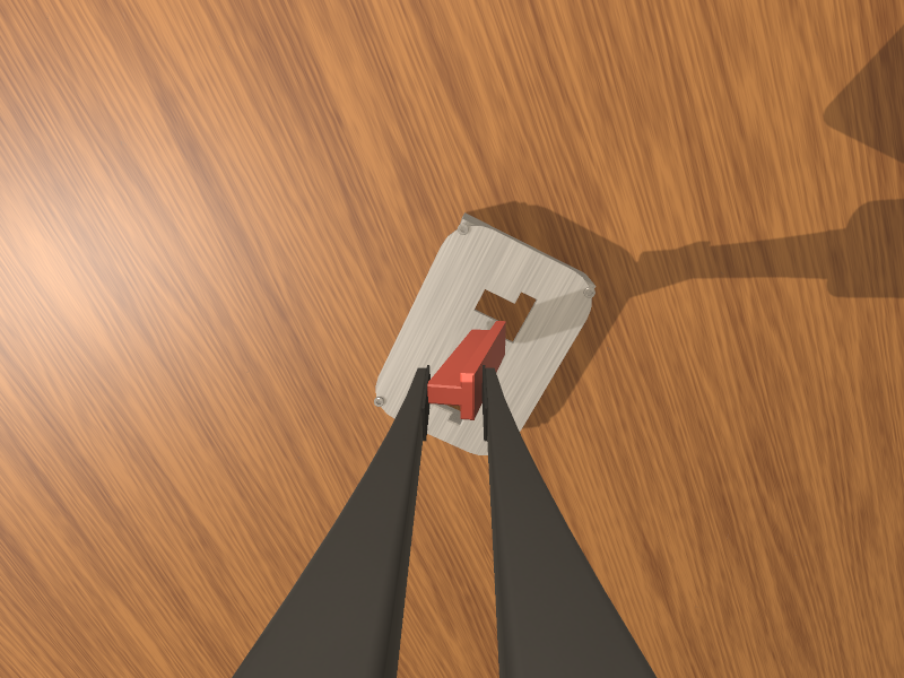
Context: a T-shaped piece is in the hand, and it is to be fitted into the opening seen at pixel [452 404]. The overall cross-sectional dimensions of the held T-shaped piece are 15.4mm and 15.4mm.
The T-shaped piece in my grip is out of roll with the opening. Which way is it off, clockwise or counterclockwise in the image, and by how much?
Counterclockwise, by 26°.
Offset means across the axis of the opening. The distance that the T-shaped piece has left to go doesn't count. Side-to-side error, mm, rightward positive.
15.5 mm
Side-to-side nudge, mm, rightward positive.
-15.5 mm
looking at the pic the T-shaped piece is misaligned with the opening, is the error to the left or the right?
to the right
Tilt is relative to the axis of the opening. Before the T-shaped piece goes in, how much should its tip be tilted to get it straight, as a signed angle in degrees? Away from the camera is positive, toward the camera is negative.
-5°
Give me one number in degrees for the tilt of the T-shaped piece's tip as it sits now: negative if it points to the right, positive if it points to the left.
-10°
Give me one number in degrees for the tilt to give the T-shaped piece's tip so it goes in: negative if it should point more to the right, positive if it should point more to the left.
+10°
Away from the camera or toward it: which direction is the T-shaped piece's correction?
Away from the camera.
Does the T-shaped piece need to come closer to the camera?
No.
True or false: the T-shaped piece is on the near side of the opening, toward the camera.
True
